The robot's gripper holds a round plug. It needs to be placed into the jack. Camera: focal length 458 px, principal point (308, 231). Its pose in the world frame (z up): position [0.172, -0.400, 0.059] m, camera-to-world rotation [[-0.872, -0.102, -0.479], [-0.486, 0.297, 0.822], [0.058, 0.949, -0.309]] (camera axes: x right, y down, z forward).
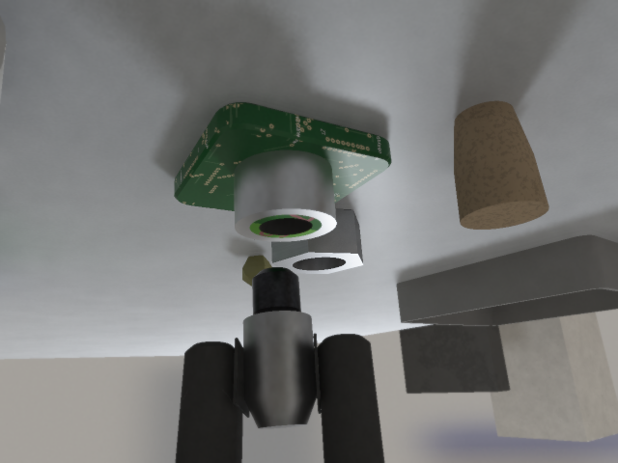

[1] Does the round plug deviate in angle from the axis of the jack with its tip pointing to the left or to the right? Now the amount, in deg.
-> 1 degree left

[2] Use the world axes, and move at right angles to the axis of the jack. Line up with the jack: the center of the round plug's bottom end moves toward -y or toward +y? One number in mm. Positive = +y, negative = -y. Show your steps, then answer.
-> Move to the right ≈ 3.4 mm, along [-0.90, -0.44, 0.00]
Move away from the viewer ≈ -20.0 mm, along [-0.44, 0.90, 0.00]
y: 3.4 × -0.44 + -20.0 × 0.9 = -19.5 mm
So: -19.5

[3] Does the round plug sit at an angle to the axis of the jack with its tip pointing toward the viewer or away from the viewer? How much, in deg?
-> 7 degrees away

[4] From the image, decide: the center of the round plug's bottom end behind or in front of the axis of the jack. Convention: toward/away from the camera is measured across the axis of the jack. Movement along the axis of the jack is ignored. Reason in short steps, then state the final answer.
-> Tip at (275, 273), jack at (285, 227)
Gap along the axis ≈ 7.2 mm
Pushed straight in, it lands at (274, 249)
Its miss has a component of 21.5 px away from the viewer
Scale that way ≈ 1.08 px/mm
Offset = 21.5 / 1.08 = 19.9 mm
So: behind

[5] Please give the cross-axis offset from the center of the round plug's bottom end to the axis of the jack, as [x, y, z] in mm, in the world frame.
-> [5.8, -19.4, 0.0]

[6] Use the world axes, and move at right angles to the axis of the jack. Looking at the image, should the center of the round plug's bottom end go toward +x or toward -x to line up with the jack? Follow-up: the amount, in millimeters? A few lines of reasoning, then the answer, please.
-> Move to the right ≈ 3.4 mm, along [-0.90, -0.44, 0.00]
Move away from the viewer ≈ -20.0 mm, along [-0.44, 0.90, 0.00]
x: 3.4 × -0.9 + -20.0 × -0.44 = 5.7 mm
So: 5.7 mm +x

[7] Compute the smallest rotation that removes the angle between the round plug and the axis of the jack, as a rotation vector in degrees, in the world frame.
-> [-7, -3, 0]

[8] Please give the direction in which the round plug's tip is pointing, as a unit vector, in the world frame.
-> [-0.05, 0.12, -0.99]

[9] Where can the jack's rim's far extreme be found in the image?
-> (285, 235)

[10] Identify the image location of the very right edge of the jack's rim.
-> (312, 225)

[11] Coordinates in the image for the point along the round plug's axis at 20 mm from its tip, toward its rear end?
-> (278, 342)

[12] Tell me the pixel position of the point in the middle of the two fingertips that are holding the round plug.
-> (279, 347)

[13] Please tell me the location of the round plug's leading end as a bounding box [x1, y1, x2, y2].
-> [258, 267, 291, 278]

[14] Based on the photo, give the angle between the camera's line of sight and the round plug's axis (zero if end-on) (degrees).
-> 70

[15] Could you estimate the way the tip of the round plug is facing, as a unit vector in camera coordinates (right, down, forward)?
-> [-0.08, -0.90, 0.43]

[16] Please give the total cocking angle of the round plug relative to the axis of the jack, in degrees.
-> 7
